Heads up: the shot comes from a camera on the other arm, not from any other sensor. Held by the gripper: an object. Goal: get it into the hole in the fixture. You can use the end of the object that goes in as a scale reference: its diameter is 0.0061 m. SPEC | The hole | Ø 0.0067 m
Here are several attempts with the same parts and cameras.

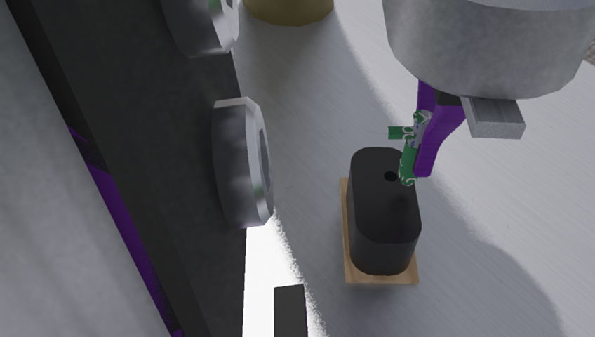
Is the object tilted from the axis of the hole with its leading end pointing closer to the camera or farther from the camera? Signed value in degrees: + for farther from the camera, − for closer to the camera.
-3.3

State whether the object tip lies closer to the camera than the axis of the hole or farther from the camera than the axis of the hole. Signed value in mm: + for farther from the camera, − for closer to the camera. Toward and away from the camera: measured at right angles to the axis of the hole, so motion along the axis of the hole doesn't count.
-6.9

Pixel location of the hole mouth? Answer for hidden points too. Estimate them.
(390, 176)

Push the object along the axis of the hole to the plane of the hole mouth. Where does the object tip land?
(404, 190)

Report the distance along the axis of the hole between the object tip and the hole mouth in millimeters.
7.2 mm

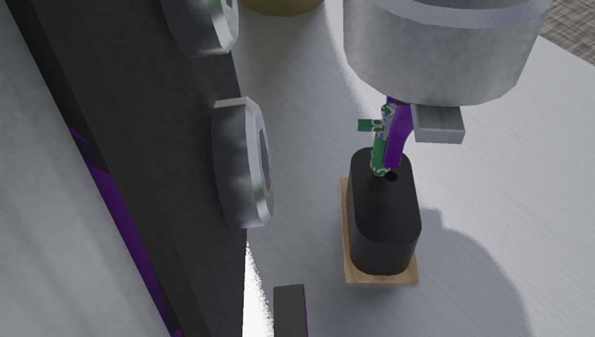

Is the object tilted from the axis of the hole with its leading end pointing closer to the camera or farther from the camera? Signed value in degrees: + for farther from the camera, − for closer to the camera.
-2.0

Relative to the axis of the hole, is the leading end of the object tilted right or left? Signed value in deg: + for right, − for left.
0.4

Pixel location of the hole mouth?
(390, 176)

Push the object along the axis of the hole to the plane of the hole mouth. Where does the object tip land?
(378, 175)

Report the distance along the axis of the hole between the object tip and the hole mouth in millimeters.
2.5 mm
